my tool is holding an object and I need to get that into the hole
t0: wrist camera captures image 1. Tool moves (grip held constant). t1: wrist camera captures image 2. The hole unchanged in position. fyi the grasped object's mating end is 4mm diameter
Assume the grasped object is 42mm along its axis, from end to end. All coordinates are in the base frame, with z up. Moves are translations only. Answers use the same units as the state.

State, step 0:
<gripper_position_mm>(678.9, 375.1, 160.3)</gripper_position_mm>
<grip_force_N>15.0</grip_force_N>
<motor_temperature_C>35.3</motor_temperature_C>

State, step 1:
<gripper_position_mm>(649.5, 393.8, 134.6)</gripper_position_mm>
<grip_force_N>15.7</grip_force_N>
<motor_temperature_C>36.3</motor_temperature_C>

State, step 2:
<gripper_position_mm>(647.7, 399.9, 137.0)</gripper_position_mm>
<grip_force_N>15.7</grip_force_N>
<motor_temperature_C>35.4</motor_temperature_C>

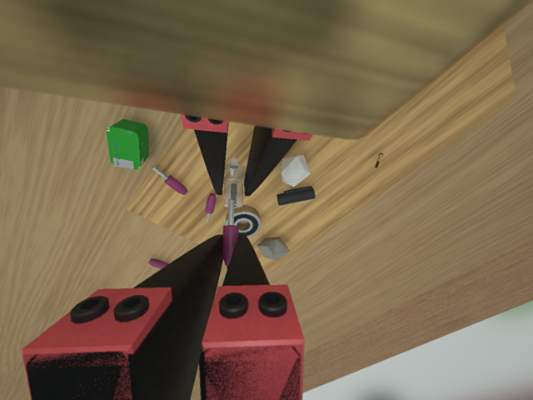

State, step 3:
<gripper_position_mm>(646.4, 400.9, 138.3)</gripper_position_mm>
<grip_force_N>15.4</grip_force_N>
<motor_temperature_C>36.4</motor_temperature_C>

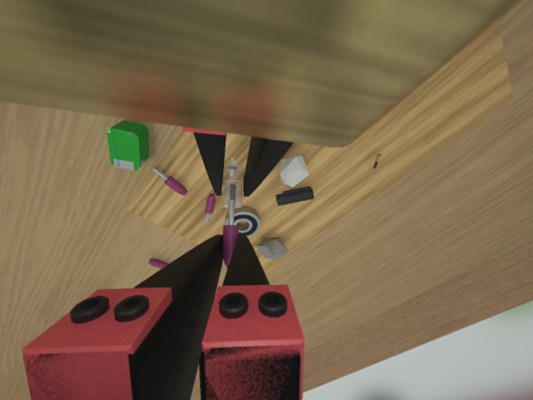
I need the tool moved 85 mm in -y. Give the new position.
(646.4, 315.9, 138.3)
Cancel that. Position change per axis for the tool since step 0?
(-32.5, 25.8, -22.0)
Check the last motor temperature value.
36.4 C
